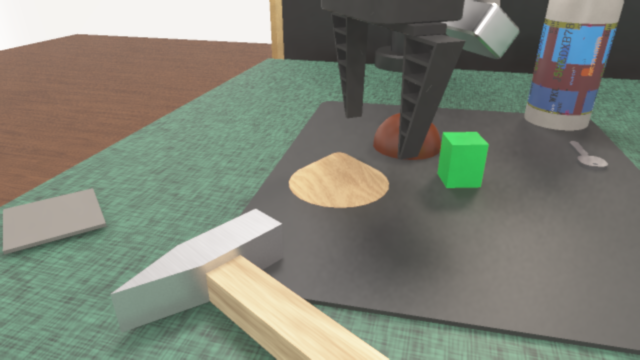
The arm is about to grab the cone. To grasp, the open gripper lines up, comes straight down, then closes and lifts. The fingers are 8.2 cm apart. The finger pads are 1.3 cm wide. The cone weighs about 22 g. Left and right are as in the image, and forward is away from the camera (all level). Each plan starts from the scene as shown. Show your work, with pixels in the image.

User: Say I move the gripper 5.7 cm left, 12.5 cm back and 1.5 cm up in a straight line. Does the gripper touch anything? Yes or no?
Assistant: Path of the gripper's tip: (377, 134) to (289, 203)
Height above the table: 3.3 cm to 4.8 cm
Nothing is in the way.
Answer: No

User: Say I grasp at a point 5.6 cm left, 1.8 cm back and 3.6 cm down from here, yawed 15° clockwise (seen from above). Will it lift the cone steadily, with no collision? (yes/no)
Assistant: Open fingertips: (298, 165) and (305, 219)
Their height above the table: -0.3 cm
Way in: a finger hits the table at (306, 162).
Answer: no

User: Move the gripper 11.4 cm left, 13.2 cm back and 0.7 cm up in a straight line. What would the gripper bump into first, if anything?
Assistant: Path of the gripper's tip: (377, 134) to (167, 226)
Height above the table: 3.3 cm to 4.0 cm
Nothing is in the way.
Answer: Nothing
